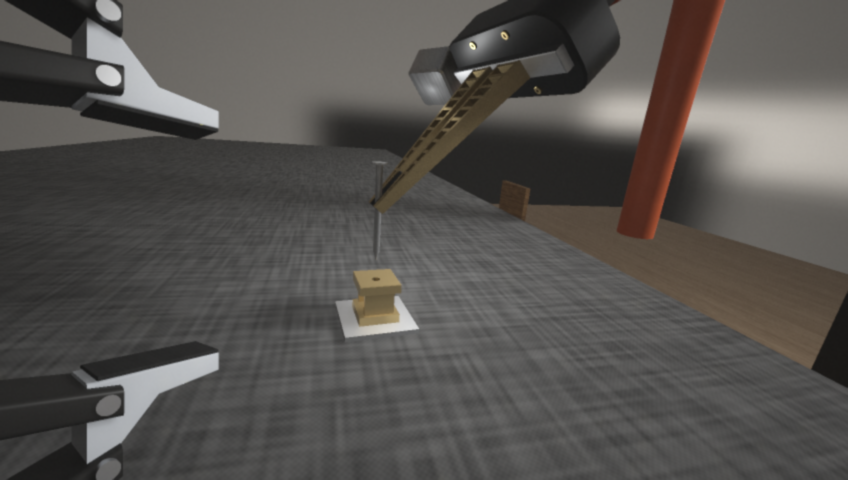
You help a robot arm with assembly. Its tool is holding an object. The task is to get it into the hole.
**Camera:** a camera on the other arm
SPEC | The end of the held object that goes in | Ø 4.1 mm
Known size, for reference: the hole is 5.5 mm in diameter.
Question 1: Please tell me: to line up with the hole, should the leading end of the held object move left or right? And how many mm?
Right, 0.5 mm
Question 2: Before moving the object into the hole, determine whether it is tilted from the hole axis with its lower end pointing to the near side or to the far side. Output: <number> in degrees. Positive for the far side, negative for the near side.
0
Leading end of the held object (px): (375, 259)
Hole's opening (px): (375, 279)
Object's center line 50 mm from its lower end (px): (379, 179)
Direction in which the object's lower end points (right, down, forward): [-0.07, 0.95, 0.29]
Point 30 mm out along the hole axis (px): (377, 233)
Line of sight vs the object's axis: 70°
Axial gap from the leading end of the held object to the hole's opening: 13.1 mm
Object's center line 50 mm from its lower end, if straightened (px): (379, 179)
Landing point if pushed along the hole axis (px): (375, 279)
